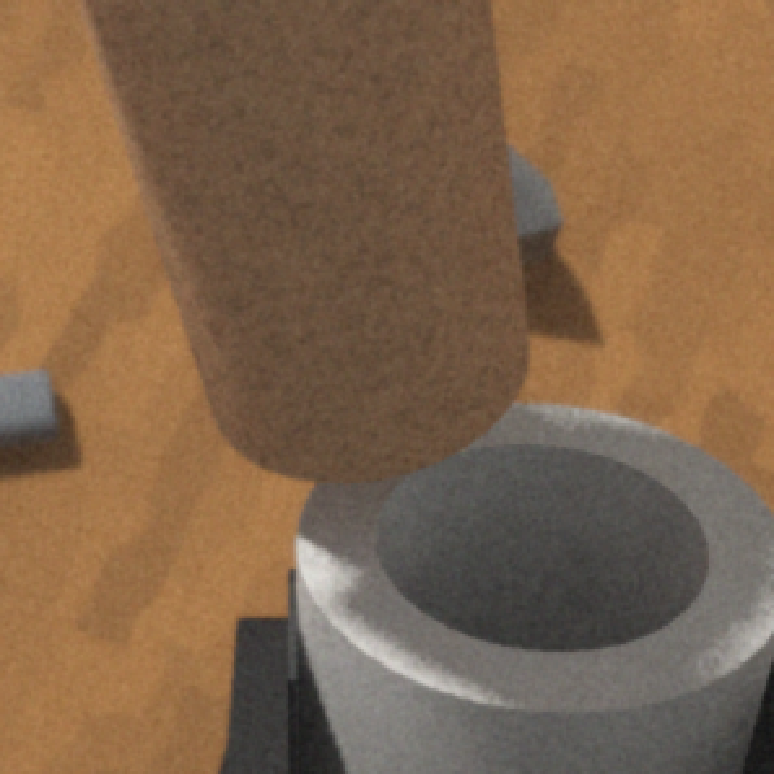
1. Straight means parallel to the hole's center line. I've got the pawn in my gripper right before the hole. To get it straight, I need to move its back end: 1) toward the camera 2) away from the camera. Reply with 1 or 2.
2
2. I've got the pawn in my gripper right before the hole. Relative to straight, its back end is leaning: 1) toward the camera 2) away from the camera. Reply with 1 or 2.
1
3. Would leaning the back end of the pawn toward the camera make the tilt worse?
Yes
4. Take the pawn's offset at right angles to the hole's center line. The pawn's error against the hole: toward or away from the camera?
Away
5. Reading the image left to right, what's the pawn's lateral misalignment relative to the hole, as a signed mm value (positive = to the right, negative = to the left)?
-15 mm
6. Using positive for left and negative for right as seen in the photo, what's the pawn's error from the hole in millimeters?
+15 mm
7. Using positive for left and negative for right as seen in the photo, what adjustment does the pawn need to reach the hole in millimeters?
-15 mm
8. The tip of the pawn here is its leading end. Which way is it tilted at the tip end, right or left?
right
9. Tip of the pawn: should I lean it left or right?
Left.
